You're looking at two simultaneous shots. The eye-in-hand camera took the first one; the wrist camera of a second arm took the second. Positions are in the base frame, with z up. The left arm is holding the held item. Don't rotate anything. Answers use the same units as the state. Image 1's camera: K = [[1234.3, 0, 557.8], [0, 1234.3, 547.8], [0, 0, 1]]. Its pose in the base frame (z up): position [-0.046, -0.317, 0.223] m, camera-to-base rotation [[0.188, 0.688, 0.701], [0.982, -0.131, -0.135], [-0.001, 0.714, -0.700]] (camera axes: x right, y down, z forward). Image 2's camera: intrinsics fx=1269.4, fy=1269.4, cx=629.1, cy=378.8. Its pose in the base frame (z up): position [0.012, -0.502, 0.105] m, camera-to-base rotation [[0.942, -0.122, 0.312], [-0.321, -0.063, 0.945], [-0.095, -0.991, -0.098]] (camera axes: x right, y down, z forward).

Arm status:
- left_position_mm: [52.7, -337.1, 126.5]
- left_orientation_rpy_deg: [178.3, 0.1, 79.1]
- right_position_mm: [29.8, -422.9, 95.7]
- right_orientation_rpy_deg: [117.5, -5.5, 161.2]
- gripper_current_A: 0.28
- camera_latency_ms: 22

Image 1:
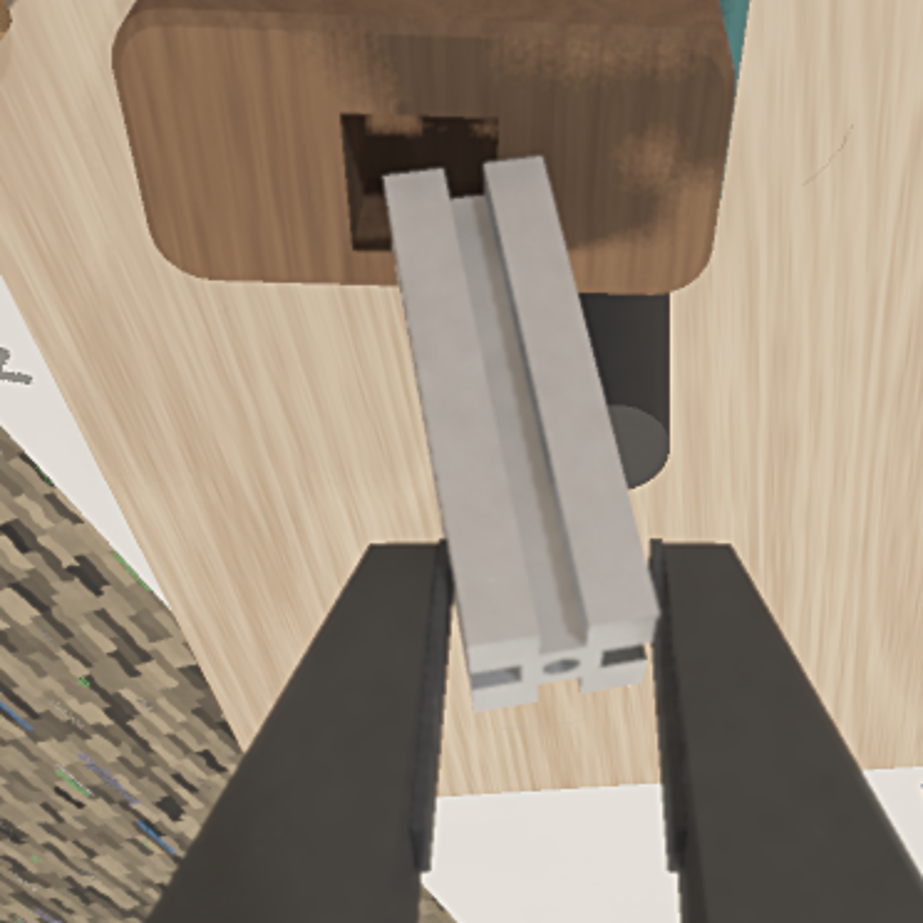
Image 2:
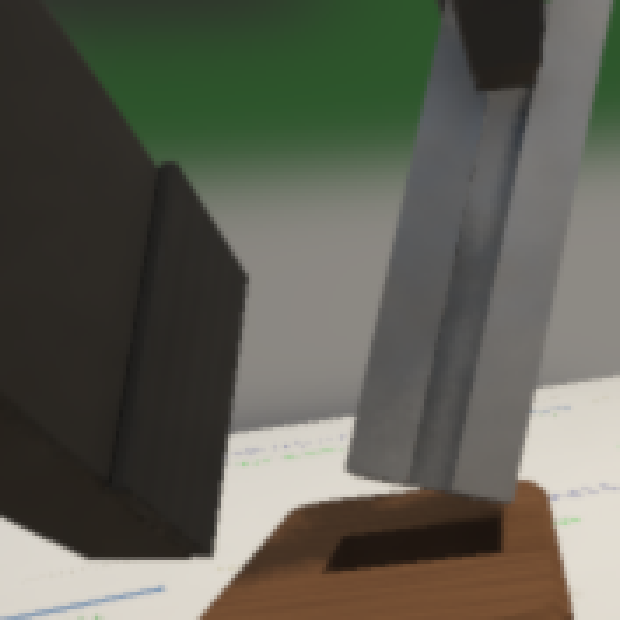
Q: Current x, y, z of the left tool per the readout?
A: [52.7, -337.1, 126.5]

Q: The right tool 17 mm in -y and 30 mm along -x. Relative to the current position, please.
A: [-30.0, -17.0, 0.0]
